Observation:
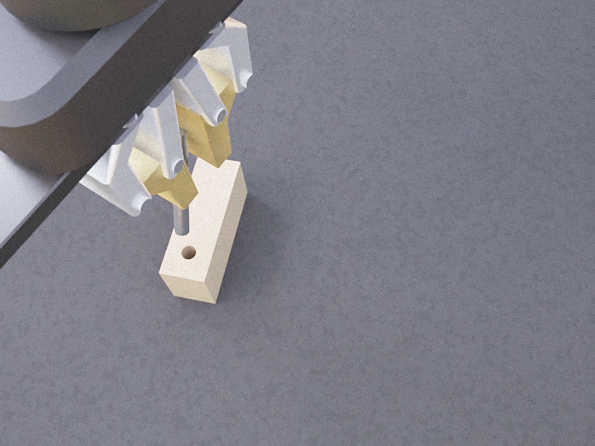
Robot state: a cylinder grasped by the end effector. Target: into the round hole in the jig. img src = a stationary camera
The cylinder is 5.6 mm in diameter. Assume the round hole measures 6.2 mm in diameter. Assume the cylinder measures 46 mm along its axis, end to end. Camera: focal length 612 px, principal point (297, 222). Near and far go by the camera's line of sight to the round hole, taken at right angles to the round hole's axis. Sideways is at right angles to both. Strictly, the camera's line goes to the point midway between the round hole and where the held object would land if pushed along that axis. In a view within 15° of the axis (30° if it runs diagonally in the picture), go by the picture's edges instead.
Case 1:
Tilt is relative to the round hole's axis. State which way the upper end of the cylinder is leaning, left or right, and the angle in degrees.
Right, 17 degrees
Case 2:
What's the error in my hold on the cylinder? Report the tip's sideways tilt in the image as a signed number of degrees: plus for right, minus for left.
-17°
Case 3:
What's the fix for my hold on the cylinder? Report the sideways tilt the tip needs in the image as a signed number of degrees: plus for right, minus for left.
17°
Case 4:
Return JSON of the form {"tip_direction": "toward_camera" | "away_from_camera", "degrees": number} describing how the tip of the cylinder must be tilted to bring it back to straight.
{"tip_direction": "away_from_camera", "degrees": 13}
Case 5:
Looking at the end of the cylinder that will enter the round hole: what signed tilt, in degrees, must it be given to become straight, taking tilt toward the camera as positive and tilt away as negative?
-13°
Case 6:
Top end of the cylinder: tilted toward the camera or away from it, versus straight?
Away
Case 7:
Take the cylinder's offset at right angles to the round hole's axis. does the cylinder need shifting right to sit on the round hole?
no
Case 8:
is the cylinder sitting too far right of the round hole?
yes
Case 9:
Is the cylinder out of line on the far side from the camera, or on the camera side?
On the camera side, 2.2 mm.
